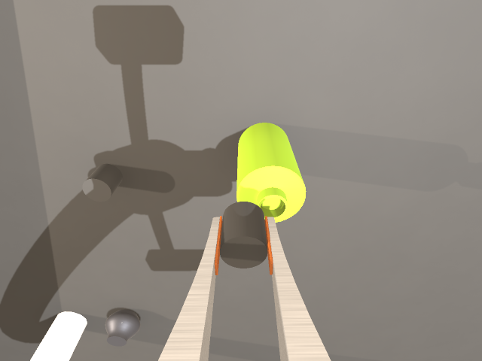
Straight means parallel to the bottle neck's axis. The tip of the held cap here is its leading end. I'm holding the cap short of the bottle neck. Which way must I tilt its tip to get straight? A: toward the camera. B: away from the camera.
B
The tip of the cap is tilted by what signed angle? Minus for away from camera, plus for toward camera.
+3°
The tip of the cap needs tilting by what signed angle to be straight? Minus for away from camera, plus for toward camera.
-3°
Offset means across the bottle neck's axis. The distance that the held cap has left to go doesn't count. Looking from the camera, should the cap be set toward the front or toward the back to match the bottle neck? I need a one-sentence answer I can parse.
It should be set toward the back.
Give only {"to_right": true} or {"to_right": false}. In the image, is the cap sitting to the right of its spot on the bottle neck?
{"to_right": false}
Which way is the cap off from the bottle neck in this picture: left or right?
left
